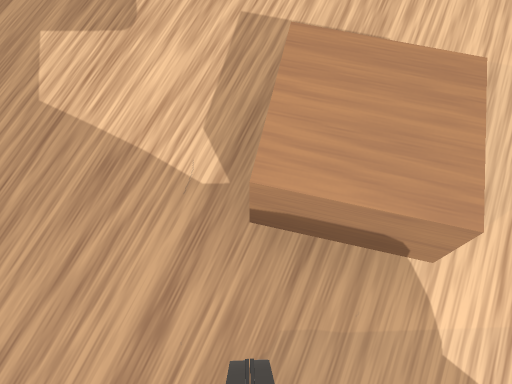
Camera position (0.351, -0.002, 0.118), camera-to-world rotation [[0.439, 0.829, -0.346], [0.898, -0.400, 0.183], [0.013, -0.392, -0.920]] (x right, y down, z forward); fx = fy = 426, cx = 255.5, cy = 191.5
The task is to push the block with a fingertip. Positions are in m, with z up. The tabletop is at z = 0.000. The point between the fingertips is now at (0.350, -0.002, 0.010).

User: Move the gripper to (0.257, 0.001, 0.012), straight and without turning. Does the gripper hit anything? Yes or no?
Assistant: No

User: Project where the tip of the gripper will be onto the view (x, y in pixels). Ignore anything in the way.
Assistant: (126, 69)

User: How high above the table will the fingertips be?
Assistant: 0.012 m
